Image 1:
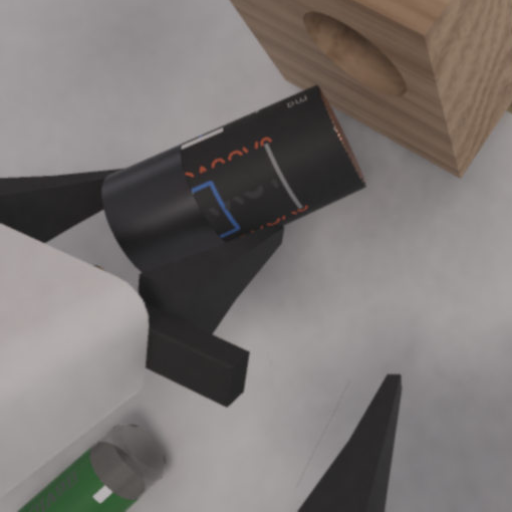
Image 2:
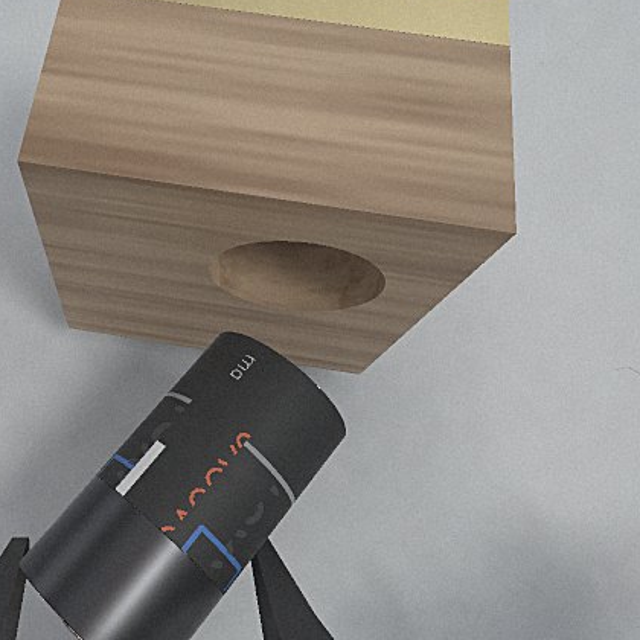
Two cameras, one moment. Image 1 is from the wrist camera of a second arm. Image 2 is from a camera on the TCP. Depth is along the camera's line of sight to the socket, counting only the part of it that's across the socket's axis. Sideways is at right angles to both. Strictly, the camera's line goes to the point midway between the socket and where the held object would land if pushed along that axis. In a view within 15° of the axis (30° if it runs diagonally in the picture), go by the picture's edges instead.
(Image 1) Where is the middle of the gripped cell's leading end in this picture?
(342, 135)
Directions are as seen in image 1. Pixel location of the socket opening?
(355, 56)
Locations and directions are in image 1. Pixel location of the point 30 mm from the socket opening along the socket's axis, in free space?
(286, 143)
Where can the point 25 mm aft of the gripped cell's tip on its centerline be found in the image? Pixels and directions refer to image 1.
(261, 172)
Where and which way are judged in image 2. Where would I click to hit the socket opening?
(294, 279)
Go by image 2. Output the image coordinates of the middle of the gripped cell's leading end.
(279, 385)
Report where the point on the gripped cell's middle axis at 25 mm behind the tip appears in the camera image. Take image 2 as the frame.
(204, 477)
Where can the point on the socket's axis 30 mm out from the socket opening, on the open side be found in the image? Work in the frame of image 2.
(280, 432)
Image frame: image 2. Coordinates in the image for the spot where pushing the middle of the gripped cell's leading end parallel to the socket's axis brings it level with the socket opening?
(286, 312)
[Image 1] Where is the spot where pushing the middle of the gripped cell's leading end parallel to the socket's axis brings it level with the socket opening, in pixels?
(375, 92)
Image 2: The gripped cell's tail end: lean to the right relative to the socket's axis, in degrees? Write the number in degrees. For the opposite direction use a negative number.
-31
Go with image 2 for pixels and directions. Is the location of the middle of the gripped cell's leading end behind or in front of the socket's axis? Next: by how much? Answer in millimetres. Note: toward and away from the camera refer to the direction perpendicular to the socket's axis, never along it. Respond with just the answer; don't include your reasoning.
Behind, 18.8 mm
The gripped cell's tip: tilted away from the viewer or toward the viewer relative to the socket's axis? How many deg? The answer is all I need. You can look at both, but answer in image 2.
Away, 6°
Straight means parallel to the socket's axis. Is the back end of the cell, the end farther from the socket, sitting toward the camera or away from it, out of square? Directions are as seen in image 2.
Toward the camera
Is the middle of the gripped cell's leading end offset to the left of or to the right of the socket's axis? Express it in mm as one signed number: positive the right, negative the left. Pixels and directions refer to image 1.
10.7
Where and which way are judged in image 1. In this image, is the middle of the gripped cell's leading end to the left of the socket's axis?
No
